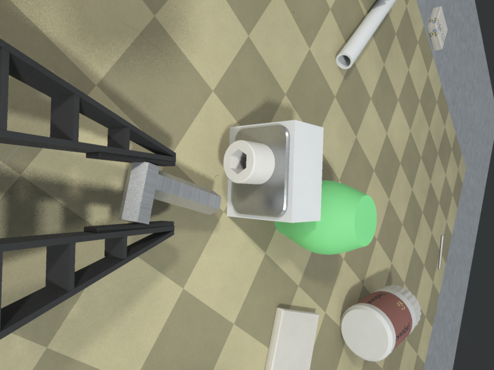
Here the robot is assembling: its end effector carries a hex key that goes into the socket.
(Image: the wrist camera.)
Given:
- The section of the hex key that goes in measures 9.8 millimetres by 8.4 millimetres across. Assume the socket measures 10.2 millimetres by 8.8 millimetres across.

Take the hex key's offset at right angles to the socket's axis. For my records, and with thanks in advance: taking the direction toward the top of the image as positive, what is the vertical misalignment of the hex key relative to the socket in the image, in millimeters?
-17.1 mm

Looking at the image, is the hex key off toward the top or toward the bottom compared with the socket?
It's off toward the bottom of the image.

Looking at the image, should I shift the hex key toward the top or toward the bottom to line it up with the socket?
Shift it toward the top of the image.

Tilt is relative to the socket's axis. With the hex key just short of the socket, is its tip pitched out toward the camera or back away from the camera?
Back away from the camera

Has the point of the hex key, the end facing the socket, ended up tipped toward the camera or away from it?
Away from it

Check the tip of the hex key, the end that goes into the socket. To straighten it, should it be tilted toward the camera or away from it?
Toward the camera

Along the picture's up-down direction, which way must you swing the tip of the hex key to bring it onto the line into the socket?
Upward

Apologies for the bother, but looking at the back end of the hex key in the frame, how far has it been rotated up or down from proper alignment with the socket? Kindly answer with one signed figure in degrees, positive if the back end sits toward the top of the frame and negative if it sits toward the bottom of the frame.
+12°

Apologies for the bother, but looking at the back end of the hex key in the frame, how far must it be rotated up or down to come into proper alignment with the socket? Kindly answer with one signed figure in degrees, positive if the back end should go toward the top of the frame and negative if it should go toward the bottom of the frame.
-12°

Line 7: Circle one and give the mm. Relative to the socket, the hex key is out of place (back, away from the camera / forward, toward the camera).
Back, away from the camera, 7.7 mm

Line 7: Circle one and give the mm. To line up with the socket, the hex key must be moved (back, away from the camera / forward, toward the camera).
Forward, toward the camera, 7.7 mm
